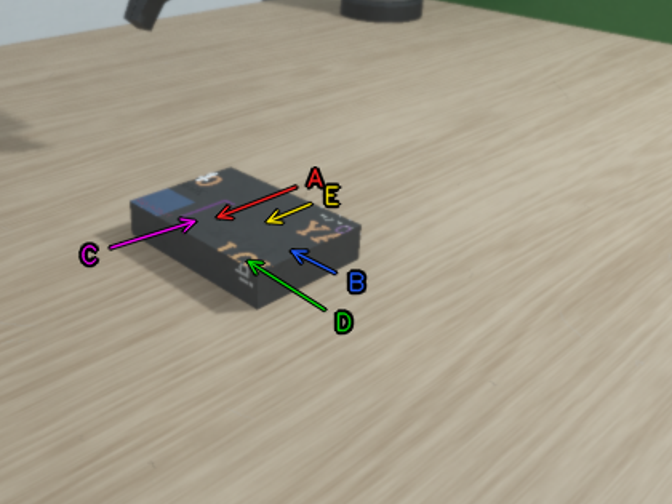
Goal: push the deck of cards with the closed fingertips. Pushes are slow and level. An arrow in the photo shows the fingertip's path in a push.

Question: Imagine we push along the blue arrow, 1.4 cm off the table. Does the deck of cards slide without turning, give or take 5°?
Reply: Yes.
